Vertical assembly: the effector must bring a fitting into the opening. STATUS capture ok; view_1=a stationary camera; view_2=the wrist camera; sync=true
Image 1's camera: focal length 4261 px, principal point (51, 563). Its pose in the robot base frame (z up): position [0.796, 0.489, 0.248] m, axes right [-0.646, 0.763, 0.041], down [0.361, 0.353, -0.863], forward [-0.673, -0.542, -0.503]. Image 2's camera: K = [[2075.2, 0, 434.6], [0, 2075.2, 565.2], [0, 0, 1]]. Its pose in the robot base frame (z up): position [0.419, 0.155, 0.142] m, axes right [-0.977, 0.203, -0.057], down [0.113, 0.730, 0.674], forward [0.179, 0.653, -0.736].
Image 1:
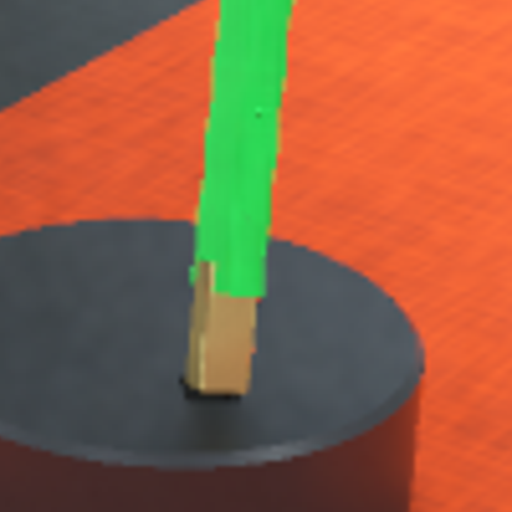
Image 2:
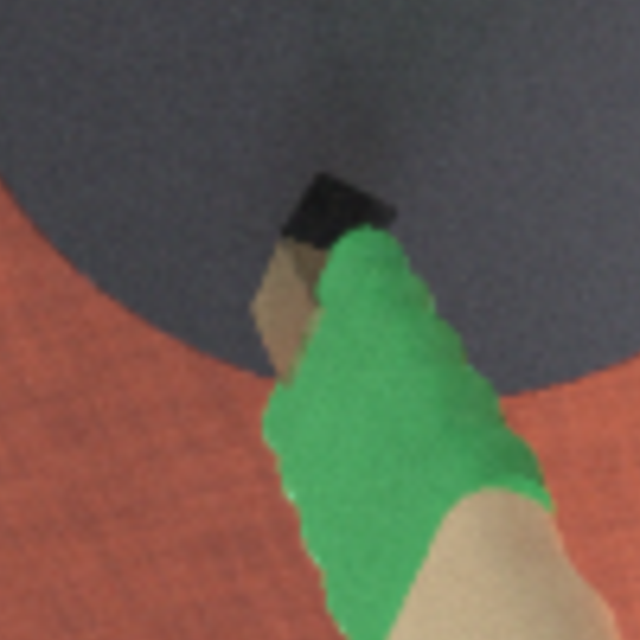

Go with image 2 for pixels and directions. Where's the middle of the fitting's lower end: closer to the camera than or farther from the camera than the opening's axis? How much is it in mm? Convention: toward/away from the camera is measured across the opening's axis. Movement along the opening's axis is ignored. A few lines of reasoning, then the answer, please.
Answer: Image 2: tip at (303, 288), opening at (338, 223)
Image 1: tip at (216, 388), opening at (209, 389)
Let g be the gap along the axis, d the offset away from image 2's camera, and s the offset to the right in image 2
s ≈ -1.6 mm
In image 2 it looks 4.8 mm out along the axis: 0.55 g + 0.83 d + 0.01 s = 4.8
In image 1 it looks 0.1 mm out along the axis: 0.88 g - 0.4 d + 0.24 s = 0.1
Solving: g = 2.4 mm, d = 4.2 mm
=> farther, 4.2 mm
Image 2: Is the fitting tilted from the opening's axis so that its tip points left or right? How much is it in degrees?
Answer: left, 13°
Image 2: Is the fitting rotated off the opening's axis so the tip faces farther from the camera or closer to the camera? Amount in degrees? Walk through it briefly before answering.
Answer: Tip at (303, 288)
30 mm back along its center line: (389, 460)
If it were straight, that would be at (251, 578)
The difference has a component of 115.6 px closer to the camera
At about 12.78 px/mm, that's 115.6 / 12.78 = 9.0 mm
Its rear end leans asin(9.0 / 30) = 17° that way, so its tip points farther from the camera
=> farther, 17°
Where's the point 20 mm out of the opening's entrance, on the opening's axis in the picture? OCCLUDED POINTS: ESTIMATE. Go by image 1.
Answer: (220, 231)
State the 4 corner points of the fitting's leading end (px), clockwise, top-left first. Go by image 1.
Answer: (184, 383), (234, 387), (249, 393), (198, 390)
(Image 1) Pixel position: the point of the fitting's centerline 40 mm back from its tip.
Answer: (252, 35)
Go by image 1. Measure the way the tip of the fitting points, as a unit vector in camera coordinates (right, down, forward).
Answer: [-0.09, 0.98, 0.15]
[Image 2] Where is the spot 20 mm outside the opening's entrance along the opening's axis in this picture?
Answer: (309, 400)
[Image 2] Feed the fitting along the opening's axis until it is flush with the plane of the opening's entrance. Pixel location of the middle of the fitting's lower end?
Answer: (307, 268)
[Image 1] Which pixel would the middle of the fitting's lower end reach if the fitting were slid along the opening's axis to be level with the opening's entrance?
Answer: (215, 407)
